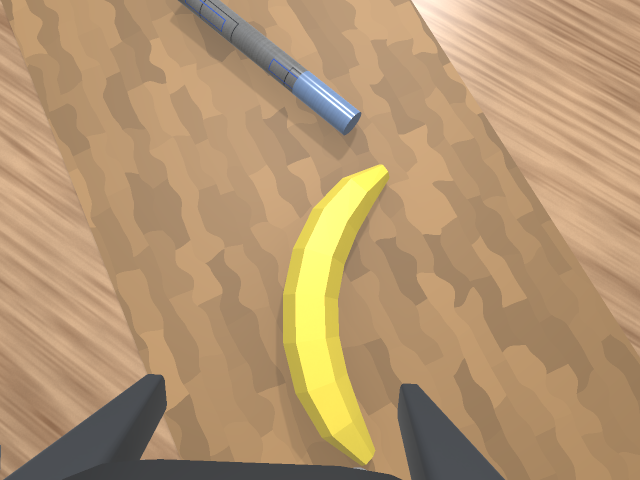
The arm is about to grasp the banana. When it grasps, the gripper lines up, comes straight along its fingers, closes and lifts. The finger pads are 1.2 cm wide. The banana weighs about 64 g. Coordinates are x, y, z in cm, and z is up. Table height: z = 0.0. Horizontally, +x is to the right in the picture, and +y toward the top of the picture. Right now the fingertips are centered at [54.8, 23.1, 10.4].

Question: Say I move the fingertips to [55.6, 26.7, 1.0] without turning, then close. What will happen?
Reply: It's held firmly, and lifts cleanly.
